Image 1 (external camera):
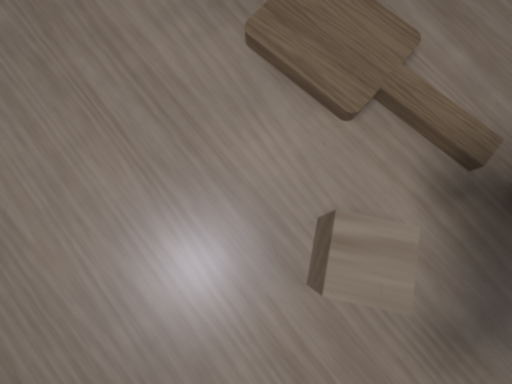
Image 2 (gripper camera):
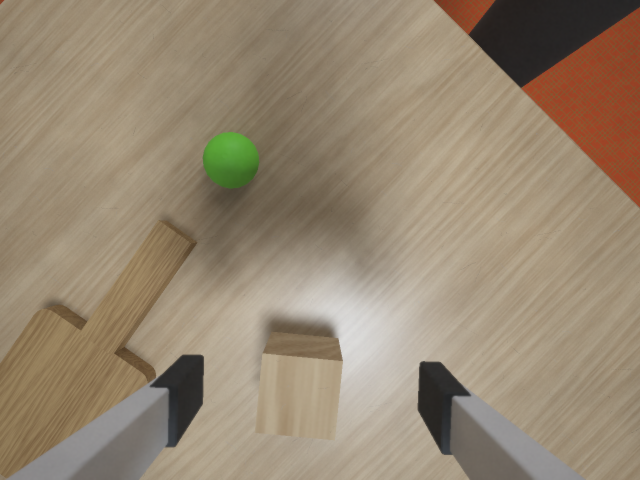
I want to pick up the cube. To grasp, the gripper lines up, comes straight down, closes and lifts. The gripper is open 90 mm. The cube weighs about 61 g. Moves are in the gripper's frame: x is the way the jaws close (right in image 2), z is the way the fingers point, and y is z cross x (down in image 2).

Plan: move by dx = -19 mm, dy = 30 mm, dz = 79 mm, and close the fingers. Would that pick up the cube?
Yes.

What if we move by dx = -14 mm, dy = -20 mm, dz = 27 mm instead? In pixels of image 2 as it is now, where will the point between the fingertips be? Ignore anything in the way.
[284, 319]

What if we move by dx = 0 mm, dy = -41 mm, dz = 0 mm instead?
[314, 286]
